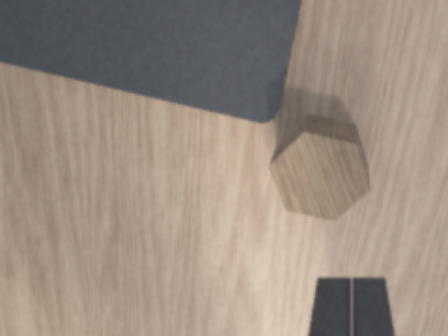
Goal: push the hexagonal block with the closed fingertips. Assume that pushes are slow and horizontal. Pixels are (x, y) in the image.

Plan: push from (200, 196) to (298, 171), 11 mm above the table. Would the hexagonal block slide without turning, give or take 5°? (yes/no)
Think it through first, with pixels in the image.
In the image, it goes mostly right.
The center of mass is at (321, 167).
The push's line passes through the center of mass.
Pushing right, through the center of mass, slides it with almost no turn.
Answer: yes
